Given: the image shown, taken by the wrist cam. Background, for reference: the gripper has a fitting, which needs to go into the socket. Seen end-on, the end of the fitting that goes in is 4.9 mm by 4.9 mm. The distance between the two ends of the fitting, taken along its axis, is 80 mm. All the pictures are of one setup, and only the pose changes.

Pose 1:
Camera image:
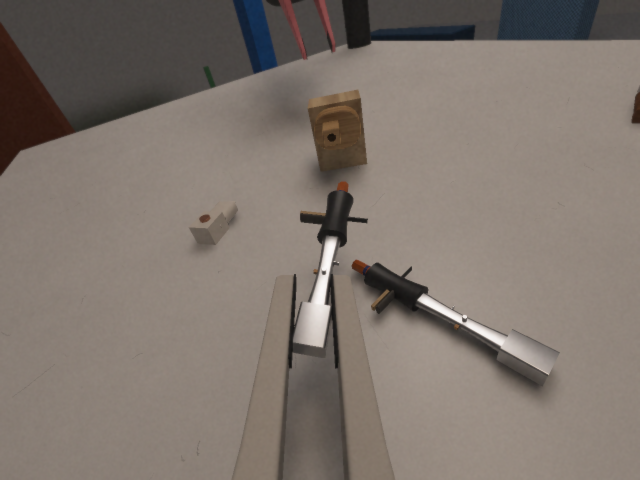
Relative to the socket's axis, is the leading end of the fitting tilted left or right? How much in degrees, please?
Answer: right, 9.8 degrees
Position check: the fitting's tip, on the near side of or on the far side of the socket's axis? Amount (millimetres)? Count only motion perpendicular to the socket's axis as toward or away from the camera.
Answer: near side, 3 mm
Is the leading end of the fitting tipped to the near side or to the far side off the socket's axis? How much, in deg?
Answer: near side, 6.2 degrees
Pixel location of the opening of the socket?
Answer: (331, 137)

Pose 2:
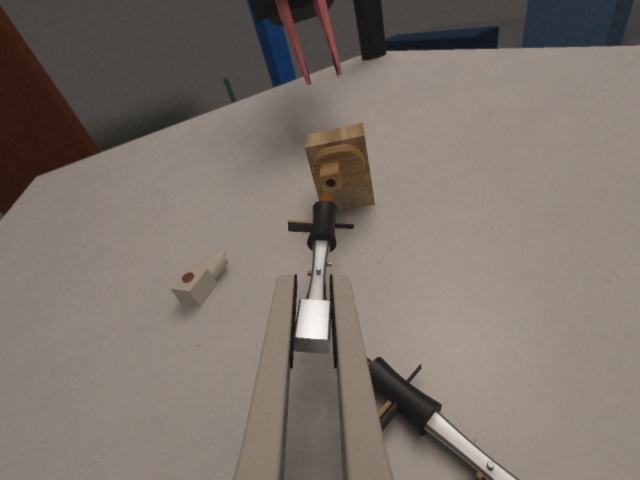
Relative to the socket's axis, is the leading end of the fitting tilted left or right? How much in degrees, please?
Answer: right, 0.1 degrees
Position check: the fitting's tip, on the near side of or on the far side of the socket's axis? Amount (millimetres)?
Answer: near side, 5 mm
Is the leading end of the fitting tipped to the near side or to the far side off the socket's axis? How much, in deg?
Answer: far side, 0.1 degrees
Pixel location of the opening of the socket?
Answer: (330, 183)

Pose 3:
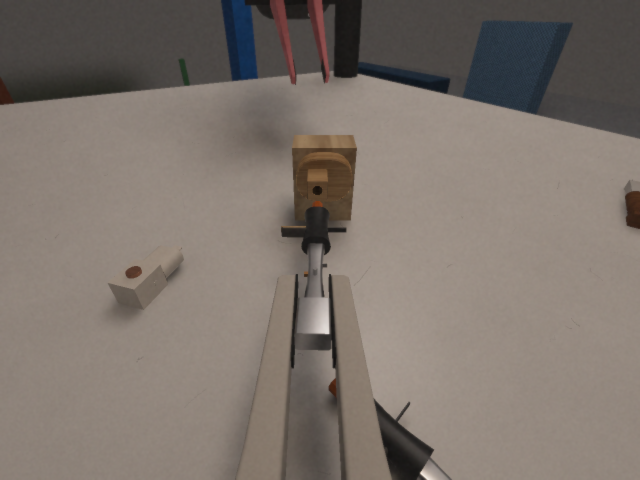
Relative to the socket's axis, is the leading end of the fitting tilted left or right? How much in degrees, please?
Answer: right, 1.0 degrees
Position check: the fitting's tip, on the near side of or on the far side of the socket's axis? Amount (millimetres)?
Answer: far side, 2 mm
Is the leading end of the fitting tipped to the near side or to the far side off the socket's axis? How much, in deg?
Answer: far side, 2.3 degrees
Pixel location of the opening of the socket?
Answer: (317, 190)

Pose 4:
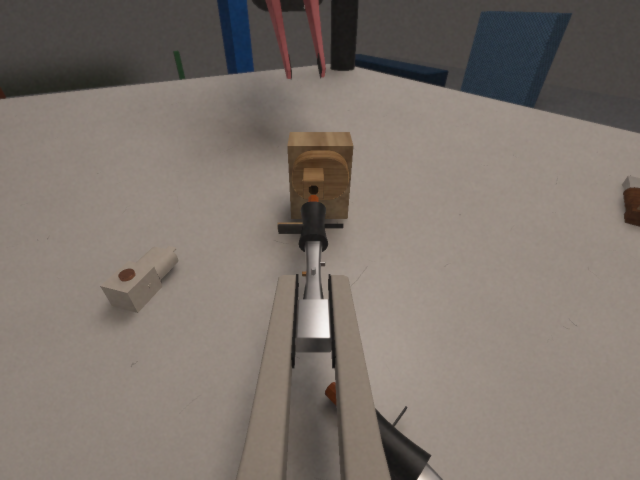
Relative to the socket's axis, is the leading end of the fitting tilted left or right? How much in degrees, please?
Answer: 0.0 degrees
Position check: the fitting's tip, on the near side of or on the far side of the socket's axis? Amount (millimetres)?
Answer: 0 mm
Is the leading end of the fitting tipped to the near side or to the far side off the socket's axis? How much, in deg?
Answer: 0.0 degrees
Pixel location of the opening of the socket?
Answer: (313, 190)

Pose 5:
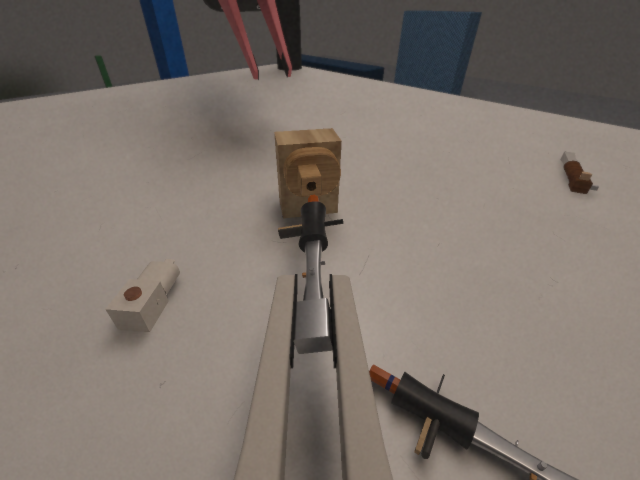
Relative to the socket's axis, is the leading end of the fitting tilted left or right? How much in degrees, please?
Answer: right, 10.2 degrees
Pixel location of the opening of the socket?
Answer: (311, 186)

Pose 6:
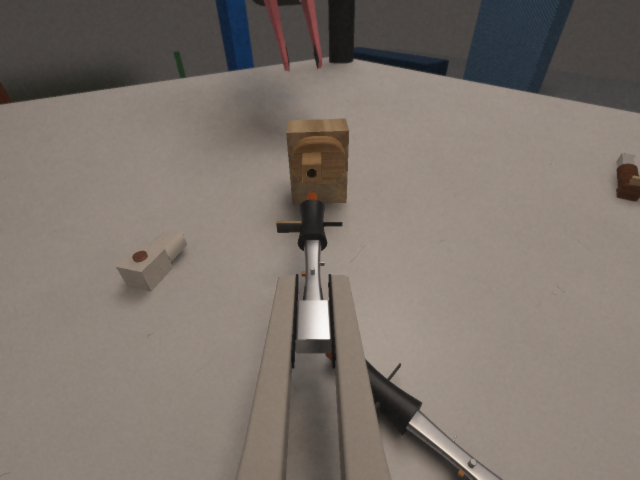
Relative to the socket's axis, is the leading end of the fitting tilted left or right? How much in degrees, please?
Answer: left, 0.3 degrees
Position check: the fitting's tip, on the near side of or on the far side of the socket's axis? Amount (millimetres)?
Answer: far side, 1 mm
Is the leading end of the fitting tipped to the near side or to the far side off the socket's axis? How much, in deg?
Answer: near side, 0.8 degrees
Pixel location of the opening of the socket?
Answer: (311, 173)
